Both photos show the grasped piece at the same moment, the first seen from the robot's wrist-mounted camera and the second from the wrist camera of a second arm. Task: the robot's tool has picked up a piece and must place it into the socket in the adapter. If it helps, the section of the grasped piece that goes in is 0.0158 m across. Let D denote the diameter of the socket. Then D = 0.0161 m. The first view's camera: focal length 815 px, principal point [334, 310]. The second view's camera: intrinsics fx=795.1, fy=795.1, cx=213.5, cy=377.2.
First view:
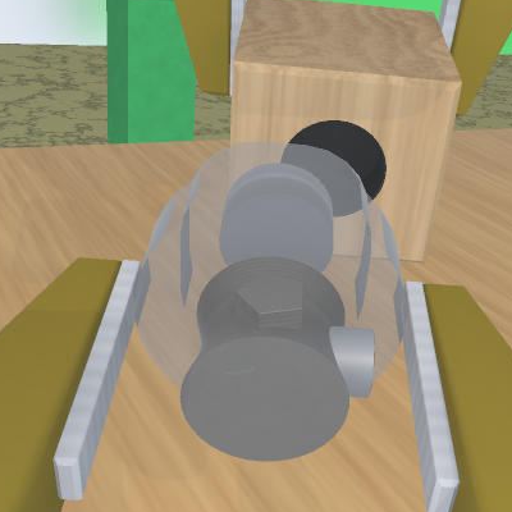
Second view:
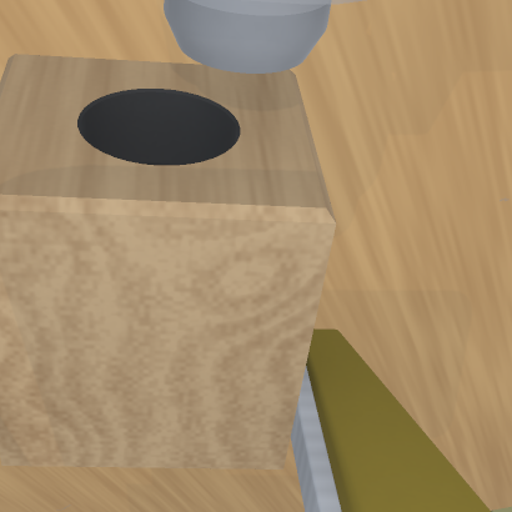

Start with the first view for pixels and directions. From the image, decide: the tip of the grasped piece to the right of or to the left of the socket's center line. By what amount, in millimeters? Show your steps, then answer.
Tip at [279, 202], socket at [333, 170]
Gap along the axis ≈ 7.6 mm
Pushed straight in, it lands at [281, 179]
Its miss has a component of 51.8 px to the left
Scale that way ≈ 6.39 px/mm
Offset = 51.8 / 6.39 = 8.1 mm
So: Left, 8.1 mm
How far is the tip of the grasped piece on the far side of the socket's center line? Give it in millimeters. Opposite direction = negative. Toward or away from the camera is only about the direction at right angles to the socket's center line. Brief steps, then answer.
The first view: tip at [279, 202], socket at [333, 170]
The second view: tip at [242, 45], socket at [159, 124]
Let g be the gap along the axis, d the offset away from the first view's camera, and s the offset to the right in the first view
s ≈ -8.1 mm
In the first view it looks 4.4 mm out along the axis: 0.45 g + 0.89 d + 0.06 s = 4.4
In the second view it looks 7.8 mm out along the axis: 0.89 g + 0.45 d - 0.03 s = 7.8
Solving: g = 7.7 mm, d = 1.6 mm
So: 1.6
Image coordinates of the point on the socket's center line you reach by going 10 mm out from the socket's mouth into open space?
[334, 201]
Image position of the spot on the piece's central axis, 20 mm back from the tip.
[274, 276]
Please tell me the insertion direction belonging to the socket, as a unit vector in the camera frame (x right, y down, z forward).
[-0.02, -0.59, 0.81]
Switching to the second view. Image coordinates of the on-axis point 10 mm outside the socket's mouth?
[162, 24]
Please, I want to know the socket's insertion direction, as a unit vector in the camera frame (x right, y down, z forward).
[-0.08, 0.71, 0.70]
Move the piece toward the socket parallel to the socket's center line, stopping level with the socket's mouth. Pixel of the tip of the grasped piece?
[235, 118]
